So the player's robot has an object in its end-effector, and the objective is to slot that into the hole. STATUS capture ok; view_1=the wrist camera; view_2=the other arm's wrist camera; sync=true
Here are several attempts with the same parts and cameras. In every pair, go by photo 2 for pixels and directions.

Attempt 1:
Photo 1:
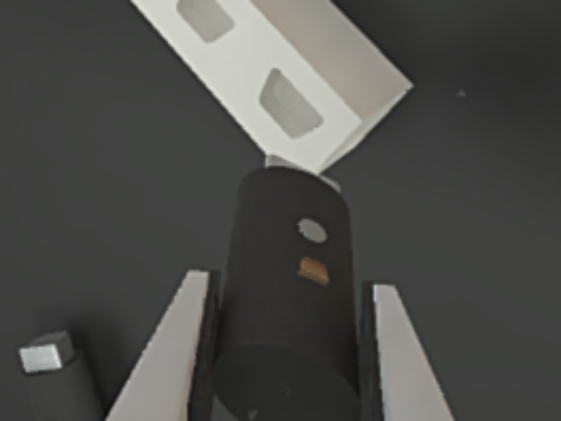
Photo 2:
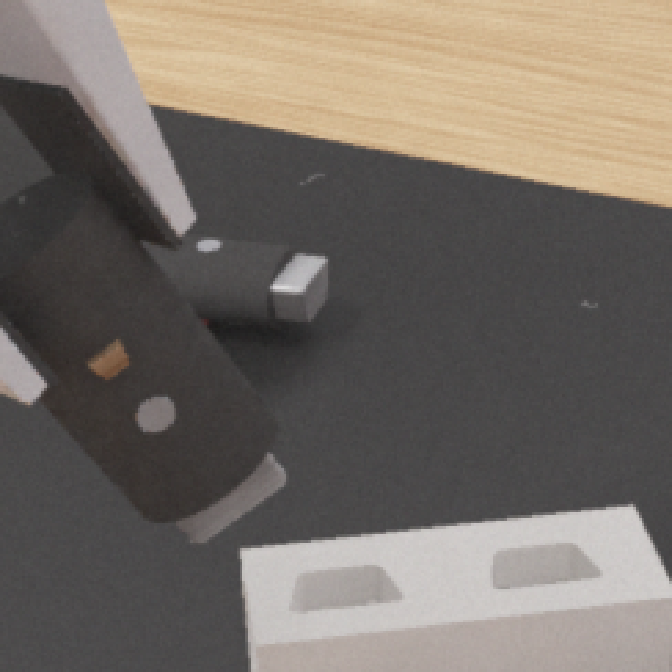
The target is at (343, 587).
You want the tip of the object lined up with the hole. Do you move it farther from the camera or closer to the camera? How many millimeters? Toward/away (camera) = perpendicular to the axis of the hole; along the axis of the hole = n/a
farther, 1 mm
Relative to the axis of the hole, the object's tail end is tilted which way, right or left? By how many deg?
left, 27 degrees
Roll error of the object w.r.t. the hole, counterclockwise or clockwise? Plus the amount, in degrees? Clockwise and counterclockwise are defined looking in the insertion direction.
counterclockwise, 11 degrees
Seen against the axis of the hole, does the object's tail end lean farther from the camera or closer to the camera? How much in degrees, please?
closer, 10 degrees
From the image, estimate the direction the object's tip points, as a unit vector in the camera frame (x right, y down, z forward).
[0.46, 0.60, 0.65]

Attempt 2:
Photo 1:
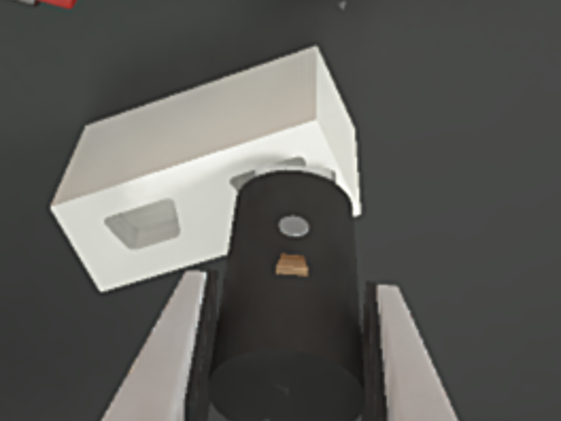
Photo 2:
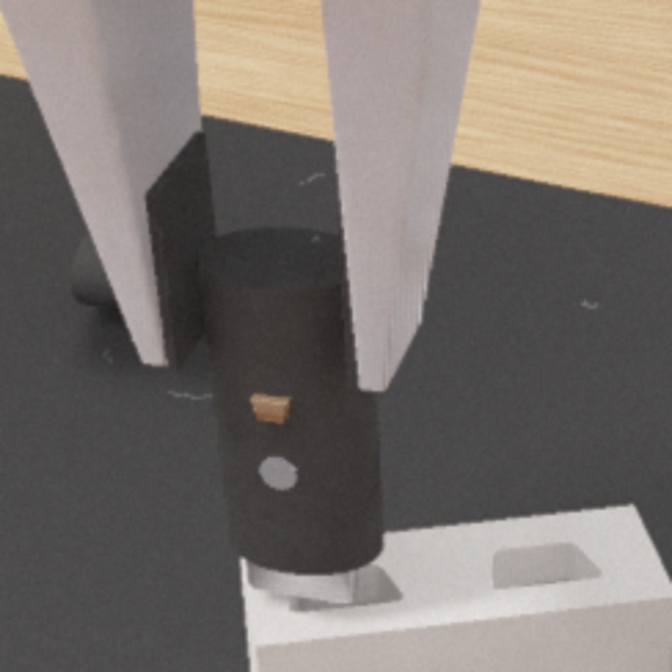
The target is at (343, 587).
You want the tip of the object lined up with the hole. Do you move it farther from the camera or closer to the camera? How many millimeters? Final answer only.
farther, 1 mm
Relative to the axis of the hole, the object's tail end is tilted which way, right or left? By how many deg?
left, 1 degree
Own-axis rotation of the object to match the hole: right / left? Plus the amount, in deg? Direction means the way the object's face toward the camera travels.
right, 25 degrees
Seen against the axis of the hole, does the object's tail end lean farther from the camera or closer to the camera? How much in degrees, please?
closer, 3 degrees
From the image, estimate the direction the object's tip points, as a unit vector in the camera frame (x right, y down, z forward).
[0.04, 0.79, 0.61]

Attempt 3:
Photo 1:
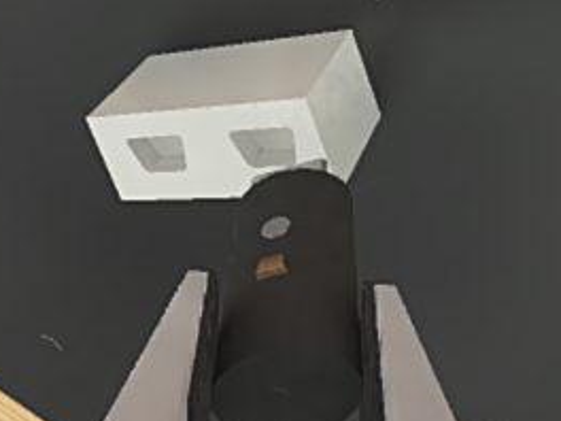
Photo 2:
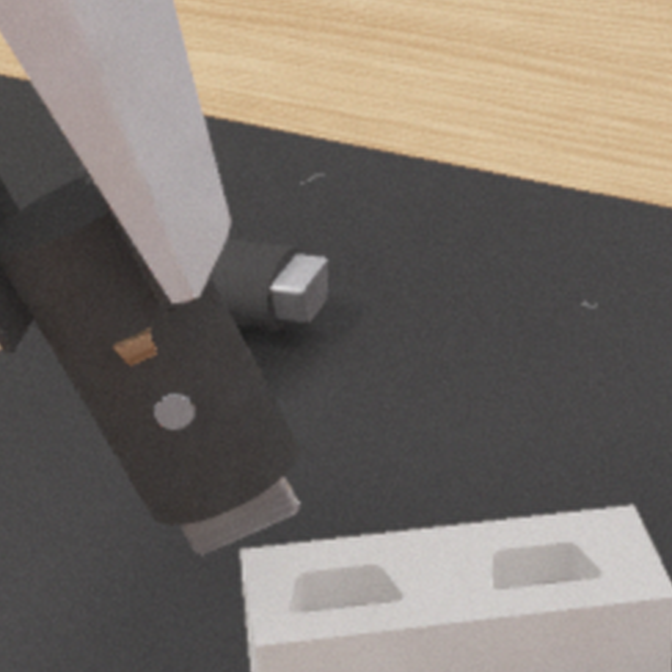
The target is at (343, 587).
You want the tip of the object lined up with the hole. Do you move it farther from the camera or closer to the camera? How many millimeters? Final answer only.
farther, 1 mm
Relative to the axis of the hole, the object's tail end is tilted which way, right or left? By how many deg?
left, 21 degrees
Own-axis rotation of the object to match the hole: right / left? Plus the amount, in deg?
0 degrees
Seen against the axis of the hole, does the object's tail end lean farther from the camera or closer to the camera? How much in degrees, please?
0 degrees
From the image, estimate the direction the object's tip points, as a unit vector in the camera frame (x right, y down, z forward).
[0.38, 0.74, 0.55]

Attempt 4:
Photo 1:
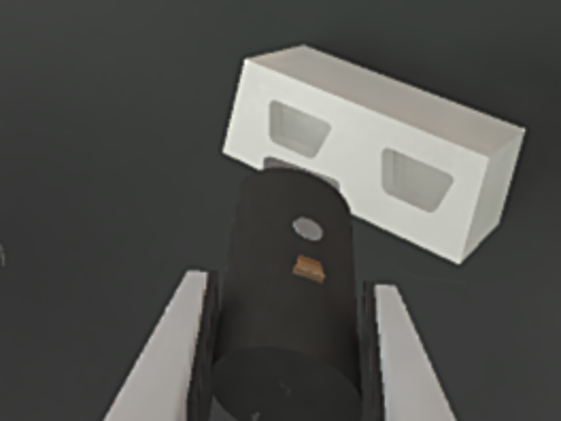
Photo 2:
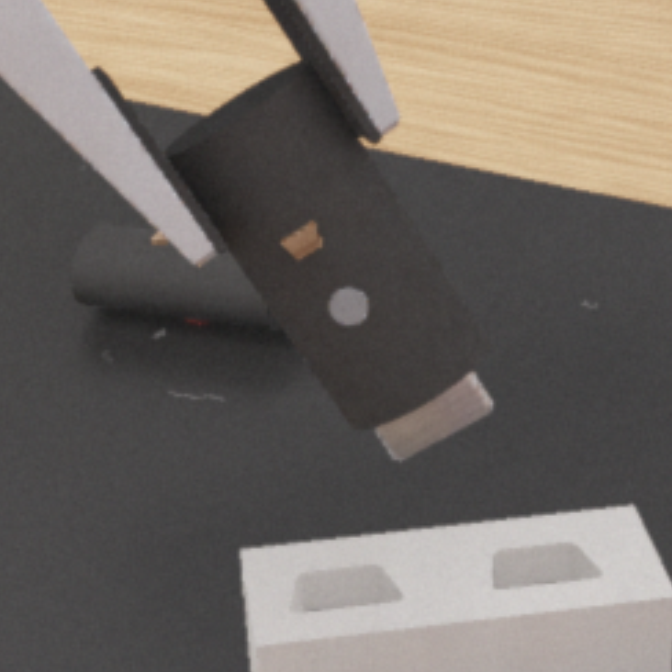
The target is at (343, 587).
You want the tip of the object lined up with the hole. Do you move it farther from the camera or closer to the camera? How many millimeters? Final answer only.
closer, 3 mm
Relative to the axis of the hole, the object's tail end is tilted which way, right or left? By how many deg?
left, 30 degrees
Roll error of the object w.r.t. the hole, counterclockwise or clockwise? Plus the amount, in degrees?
clockwise, 10 degrees
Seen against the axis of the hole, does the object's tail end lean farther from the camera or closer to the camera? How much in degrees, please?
farther, 8 degrees
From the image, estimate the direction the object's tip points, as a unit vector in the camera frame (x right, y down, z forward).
[0.54, 0.75, 0.38]

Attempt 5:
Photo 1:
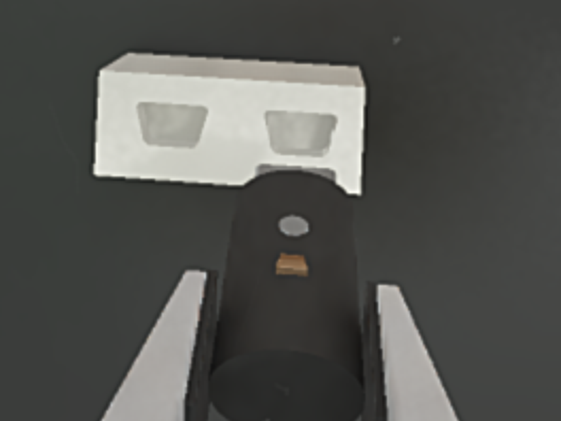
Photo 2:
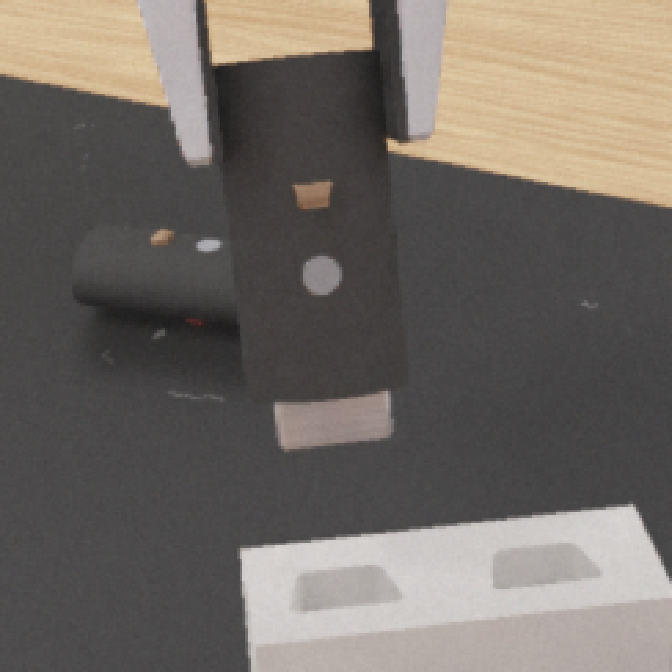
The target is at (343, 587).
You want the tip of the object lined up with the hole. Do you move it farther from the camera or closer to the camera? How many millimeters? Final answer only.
closer, 5 mm
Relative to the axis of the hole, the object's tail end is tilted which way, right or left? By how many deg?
left, 3 degrees
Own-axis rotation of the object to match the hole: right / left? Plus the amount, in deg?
0 degrees
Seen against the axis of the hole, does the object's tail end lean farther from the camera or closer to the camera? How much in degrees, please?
farther, 18 degrees
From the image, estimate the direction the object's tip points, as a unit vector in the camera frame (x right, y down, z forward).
[0.09, 0.95, 0.29]

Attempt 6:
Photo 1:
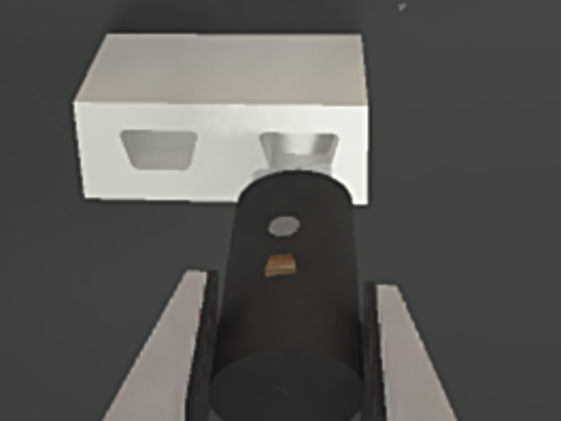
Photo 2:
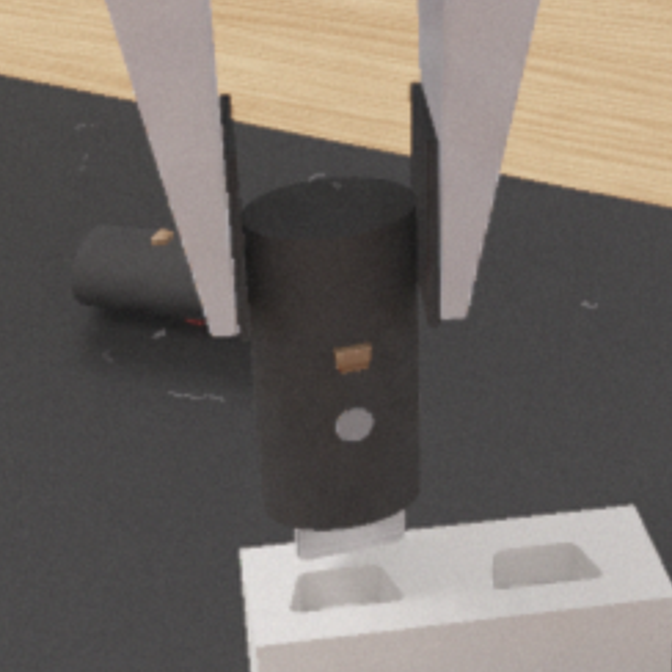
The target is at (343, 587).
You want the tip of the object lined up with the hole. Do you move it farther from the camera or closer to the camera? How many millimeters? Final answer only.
closer, 2 mm
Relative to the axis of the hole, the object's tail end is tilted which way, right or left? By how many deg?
0 degrees
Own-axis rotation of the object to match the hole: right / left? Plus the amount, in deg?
left, 8 degrees
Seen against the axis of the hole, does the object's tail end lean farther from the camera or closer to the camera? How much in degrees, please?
closer, 3 degrees
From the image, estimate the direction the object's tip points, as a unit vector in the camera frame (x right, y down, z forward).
[0.03, 0.79, 0.61]
